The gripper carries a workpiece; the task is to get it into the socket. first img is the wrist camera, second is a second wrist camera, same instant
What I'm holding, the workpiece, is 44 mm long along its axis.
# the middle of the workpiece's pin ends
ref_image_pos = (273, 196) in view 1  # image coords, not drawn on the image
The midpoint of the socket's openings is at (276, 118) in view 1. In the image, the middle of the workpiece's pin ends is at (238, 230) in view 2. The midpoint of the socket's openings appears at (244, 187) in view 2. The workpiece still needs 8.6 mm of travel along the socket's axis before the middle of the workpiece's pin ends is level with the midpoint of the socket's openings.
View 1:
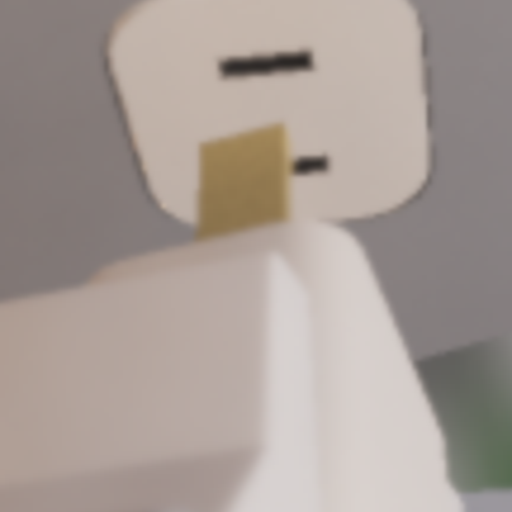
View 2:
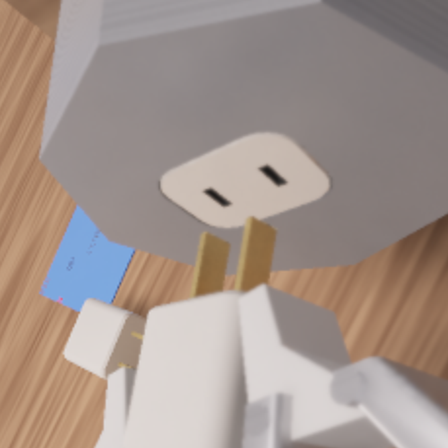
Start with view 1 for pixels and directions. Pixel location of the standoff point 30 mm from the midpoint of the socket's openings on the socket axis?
(287, 463)

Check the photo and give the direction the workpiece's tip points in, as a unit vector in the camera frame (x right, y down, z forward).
[0.01, -0.72, 0.69]

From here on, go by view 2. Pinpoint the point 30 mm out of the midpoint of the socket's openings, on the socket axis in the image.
(240, 336)

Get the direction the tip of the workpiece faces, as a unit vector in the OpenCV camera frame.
[0.17, -0.97, 0.19]

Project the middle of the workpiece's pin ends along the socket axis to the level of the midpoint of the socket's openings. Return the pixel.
(239, 190)

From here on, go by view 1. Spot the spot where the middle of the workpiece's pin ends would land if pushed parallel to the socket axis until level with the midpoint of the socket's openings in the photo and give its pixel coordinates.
(271, 107)

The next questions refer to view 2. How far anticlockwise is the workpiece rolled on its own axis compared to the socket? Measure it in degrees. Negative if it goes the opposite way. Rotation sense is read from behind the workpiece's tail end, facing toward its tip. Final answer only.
12

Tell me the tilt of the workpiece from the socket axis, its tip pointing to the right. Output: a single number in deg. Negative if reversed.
7

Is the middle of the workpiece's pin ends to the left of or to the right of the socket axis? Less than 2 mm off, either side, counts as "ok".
ok

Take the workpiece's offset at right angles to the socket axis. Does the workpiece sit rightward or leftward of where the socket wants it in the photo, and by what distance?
Leftward, 0.9 mm

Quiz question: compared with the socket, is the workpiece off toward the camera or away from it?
Away from it

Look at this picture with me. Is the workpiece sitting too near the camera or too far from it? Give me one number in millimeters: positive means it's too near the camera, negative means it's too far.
-1.0 mm

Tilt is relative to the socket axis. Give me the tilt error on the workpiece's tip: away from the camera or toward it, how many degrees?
Toward the camera, 6°

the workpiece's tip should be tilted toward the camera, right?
no
